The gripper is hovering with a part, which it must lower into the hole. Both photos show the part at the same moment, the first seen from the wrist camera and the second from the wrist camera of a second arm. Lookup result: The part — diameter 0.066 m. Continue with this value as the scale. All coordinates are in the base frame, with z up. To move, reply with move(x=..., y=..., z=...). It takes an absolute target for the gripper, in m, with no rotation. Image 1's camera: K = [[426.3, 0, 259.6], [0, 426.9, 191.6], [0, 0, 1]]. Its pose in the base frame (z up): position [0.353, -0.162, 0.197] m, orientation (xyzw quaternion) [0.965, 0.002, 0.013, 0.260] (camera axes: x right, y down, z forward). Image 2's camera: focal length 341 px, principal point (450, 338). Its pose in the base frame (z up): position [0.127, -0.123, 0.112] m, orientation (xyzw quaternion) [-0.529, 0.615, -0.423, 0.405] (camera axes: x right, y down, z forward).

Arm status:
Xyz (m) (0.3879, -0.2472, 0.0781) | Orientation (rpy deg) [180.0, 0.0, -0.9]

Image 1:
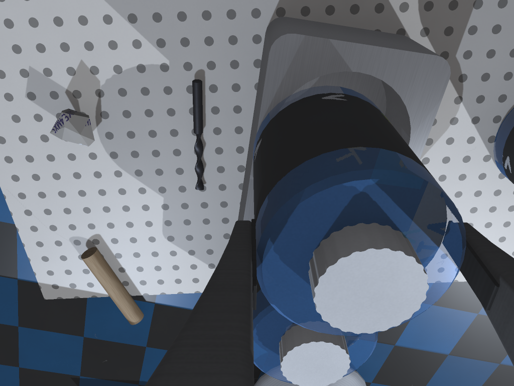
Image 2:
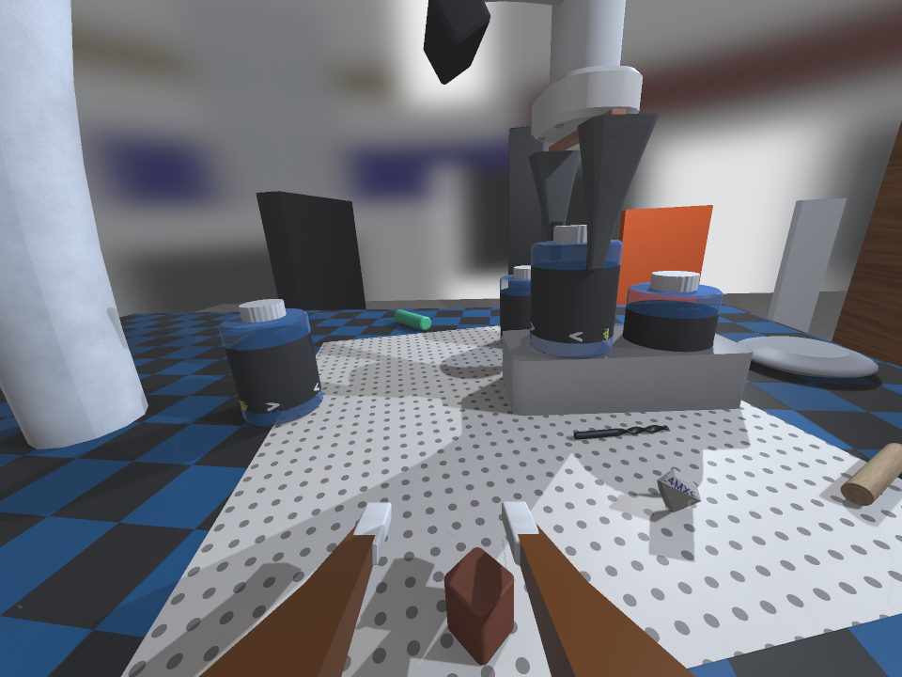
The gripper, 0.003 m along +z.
move(x=0.3879, y=-0.2472, z=0.0811)
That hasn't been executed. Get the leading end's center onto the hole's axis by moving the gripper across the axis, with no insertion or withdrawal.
move(x=0.3964, y=-0.2421, z=0.0781)
